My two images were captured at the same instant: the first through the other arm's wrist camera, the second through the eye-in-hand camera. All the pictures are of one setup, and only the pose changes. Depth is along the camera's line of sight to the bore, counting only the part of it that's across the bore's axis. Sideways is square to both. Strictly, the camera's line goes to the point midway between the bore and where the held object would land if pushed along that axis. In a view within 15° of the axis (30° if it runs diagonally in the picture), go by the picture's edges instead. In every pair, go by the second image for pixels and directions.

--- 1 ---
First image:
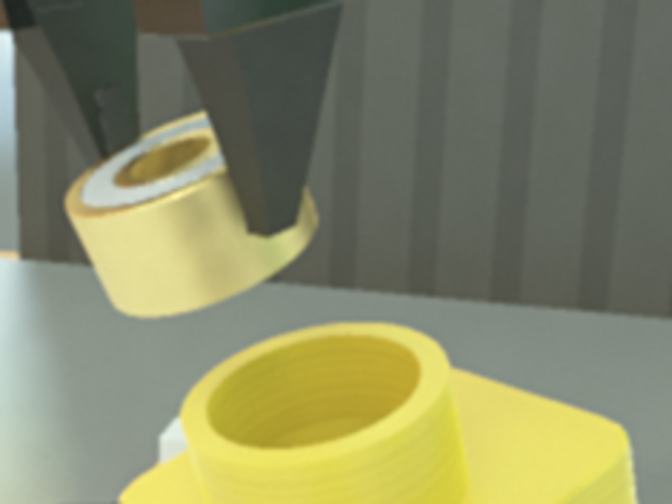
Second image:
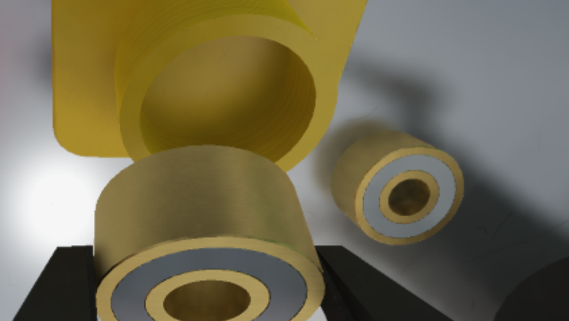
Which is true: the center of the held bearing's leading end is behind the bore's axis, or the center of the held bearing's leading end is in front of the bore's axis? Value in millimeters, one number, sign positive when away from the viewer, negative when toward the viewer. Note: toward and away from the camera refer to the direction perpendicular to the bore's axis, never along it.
1.0
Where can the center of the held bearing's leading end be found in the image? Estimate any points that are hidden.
x=193, y=215

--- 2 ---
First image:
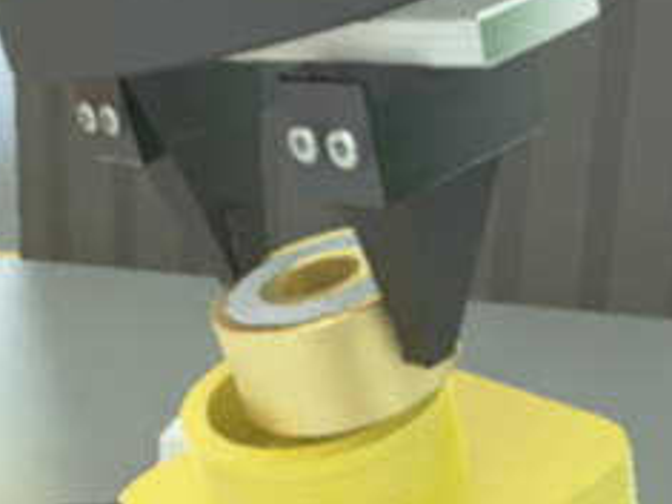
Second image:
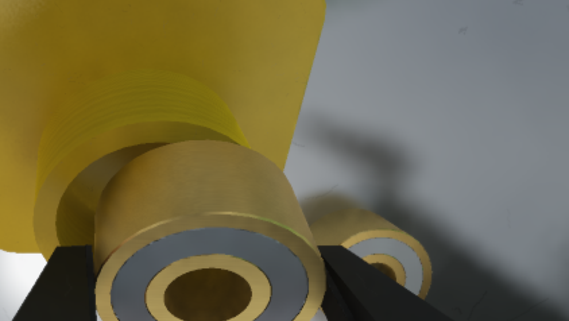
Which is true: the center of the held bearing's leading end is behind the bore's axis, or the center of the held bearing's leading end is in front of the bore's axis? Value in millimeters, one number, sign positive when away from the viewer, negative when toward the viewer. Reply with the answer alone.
-1.4
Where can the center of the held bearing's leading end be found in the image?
x=193, y=220

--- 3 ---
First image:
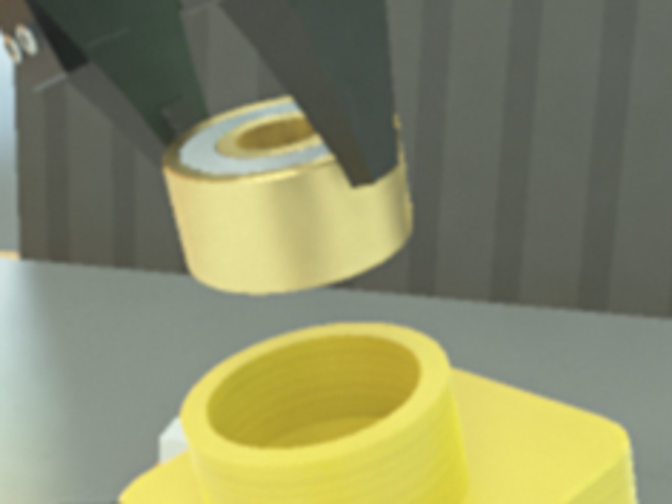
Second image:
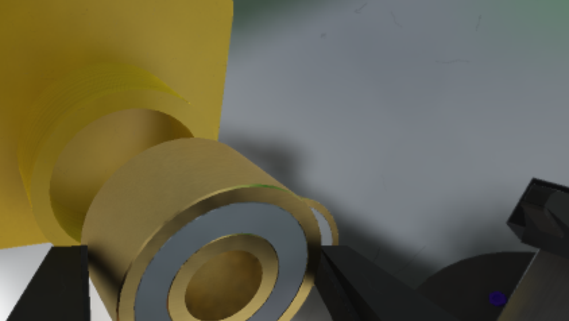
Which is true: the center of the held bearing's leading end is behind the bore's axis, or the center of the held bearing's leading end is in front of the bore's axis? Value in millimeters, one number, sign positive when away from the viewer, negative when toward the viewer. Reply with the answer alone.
-3.9
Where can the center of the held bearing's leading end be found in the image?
x=173, y=227
